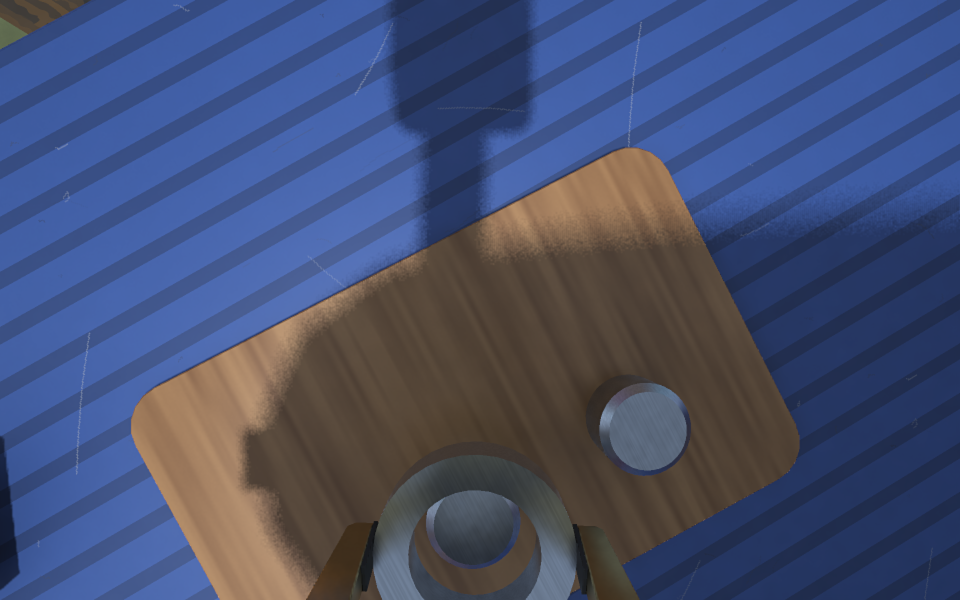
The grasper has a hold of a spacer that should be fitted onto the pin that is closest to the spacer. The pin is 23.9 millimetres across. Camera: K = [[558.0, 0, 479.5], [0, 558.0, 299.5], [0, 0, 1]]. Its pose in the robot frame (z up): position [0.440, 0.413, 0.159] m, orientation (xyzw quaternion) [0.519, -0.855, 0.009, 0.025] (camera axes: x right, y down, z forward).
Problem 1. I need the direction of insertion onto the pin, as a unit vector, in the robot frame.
[0.00, 0.00, -1.00]
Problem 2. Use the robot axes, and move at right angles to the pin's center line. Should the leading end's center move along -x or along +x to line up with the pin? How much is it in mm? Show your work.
Move right ≈ -0.1 mm, along [-0.37, -0.93, 0.00]
Move farther from the camera ≈ 1.9 mm, along [-0.93, 0.37, 0.00]
x: -0.1 × -0.37 + 1.9 × -0.93 = -1.7 mm
So: 1.7 mm -x
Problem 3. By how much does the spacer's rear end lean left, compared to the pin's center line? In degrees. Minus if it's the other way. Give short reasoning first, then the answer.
Leading end at (475,534)
10 mm back along its center line: (474,554)
If it were straight, that would be at (477,554)
The difference has a component of 2.3 px left
At about 4.68 px/mm, that's 2.3 / 4.68 = 0.5 mm
Its rear end leans asin(0.5 / 10) = 3° that way, so its leading end points right
So: 3
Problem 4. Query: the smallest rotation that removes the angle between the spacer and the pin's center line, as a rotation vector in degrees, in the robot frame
[3, -1, 0]
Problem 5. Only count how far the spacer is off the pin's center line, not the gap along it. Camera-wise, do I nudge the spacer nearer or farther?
farther
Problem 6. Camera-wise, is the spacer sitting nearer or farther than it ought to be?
nearer
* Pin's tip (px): (473,525)
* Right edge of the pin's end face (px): (513,520)
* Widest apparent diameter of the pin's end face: 80 px
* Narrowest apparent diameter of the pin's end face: 78 px
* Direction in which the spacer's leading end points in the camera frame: [0.00, -0.01, 1.00]
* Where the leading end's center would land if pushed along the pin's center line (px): (473,517)
